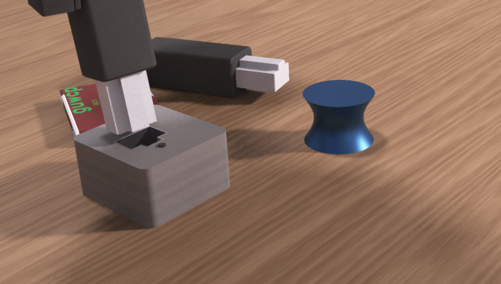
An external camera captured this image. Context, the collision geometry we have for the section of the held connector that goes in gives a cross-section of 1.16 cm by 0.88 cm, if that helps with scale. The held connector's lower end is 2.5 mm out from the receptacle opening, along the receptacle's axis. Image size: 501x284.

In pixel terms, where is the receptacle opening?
[141, 137]

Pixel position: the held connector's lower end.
[132, 126]

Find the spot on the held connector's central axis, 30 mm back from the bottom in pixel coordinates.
[106, 14]

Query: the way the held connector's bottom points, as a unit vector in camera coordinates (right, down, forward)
[0.17, 0.93, 0.32]

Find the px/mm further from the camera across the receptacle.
1.6

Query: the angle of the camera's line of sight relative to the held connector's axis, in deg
74°

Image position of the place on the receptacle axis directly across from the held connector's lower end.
[139, 128]

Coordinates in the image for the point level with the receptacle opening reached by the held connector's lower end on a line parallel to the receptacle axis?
[133, 135]

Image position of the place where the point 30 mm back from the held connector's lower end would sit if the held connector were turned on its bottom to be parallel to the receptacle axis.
[117, 15]

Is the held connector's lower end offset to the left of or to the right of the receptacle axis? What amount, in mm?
Left, 1.9 mm

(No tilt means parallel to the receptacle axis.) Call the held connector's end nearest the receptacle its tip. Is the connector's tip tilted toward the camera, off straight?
Yes.

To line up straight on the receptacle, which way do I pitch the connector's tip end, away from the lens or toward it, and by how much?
Away from the lens, 8°

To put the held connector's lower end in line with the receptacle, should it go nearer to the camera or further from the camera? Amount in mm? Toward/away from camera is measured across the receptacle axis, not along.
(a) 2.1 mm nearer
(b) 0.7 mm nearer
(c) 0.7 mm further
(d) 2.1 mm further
a

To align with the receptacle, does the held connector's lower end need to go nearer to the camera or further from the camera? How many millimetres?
Nearer, 2.1 mm

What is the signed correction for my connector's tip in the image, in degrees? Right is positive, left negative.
-5°

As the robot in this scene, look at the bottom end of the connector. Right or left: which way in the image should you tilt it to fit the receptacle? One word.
left

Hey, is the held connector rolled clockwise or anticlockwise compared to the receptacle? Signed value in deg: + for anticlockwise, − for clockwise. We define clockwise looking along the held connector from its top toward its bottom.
-12
